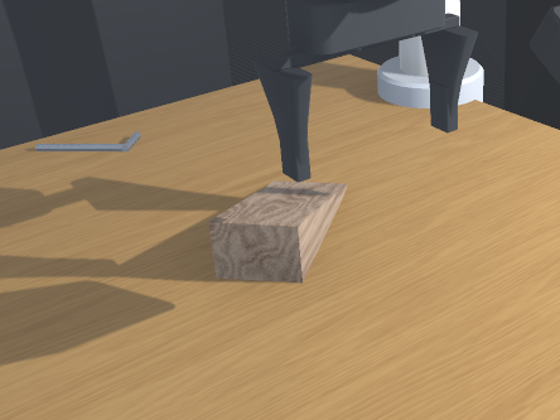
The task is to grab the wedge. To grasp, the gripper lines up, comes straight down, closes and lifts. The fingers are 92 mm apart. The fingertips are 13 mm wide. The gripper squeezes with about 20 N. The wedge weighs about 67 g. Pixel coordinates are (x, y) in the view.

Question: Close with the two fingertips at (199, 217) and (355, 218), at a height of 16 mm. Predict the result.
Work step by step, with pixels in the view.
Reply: Way in: clear.
The fingers overlap it by 10 mm from their tips.
Width at the pads: 49 mm
Once gripped, the pads press on it about 5° from head-on.
Weight: about 67 g
Center of mass: (278, 224), 1 mm horizontally from the middle of where it's gripped
The pads can hold that.
Answer: It's held firmly, and lifts cleanly.
